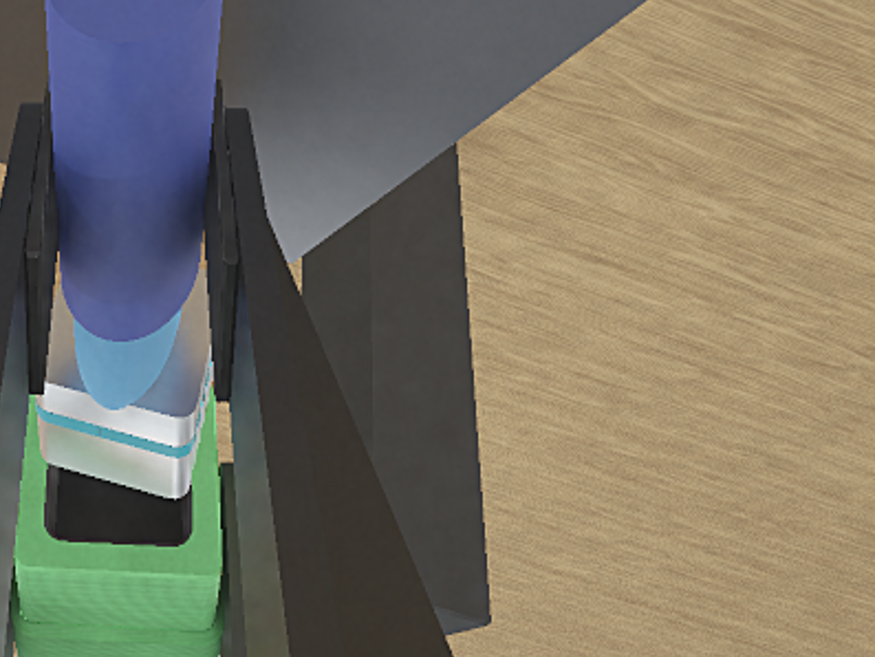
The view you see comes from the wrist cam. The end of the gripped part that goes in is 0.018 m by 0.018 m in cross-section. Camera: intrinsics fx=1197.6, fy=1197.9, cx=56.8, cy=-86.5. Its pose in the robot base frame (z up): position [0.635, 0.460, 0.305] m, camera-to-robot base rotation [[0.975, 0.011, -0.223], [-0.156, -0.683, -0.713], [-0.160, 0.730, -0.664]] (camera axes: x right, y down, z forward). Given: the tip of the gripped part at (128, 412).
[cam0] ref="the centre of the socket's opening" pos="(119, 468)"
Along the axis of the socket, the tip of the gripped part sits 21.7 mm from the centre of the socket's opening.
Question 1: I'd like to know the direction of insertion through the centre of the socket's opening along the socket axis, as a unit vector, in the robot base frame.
[-0.11, -0.99, 0.11]
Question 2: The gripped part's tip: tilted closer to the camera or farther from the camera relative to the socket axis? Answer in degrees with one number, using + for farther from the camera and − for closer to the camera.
0
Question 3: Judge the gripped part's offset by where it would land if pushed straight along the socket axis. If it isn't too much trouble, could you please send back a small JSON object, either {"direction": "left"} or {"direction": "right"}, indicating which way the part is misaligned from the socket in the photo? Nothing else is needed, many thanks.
{"direction": "right"}
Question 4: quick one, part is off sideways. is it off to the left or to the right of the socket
to the right
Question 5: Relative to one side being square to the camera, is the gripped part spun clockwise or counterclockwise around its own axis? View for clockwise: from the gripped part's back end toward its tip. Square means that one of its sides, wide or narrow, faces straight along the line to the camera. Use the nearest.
clockwise
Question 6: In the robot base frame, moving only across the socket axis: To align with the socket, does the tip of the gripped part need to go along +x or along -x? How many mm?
-x, 1.5 mm
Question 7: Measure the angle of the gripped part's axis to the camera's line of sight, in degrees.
26°
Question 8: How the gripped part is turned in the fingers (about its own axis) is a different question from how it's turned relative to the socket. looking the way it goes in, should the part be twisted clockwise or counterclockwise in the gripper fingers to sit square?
counterclockwise
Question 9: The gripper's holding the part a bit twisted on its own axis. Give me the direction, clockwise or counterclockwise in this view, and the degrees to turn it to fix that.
Counterclockwise, 13°
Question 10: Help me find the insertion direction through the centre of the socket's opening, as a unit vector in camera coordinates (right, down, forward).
[0.03, 0.75, 0.66]
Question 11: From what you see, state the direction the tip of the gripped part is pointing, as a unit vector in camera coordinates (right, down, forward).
[0.03, 0.75, 0.66]
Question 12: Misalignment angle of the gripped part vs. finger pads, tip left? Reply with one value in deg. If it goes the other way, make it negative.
0
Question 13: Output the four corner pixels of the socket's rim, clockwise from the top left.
(55, 400), (185, 405), (188, 542), (47, 535)
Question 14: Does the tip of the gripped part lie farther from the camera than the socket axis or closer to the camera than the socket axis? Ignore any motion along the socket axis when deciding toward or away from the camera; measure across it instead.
closer
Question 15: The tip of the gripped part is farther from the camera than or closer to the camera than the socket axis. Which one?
closer
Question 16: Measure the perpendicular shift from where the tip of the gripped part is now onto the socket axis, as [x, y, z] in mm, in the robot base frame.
[-1.5, -0.1, -2.7]
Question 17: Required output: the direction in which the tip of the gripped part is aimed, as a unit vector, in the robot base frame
[-0.11, -0.99, 0.11]
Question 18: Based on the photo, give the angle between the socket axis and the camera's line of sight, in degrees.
24°
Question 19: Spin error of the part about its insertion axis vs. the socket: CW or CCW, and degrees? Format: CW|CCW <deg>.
CW 13
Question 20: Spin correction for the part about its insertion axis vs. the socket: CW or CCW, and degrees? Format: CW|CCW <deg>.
CCW 13
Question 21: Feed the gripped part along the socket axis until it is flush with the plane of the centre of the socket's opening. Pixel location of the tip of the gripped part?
(127, 490)
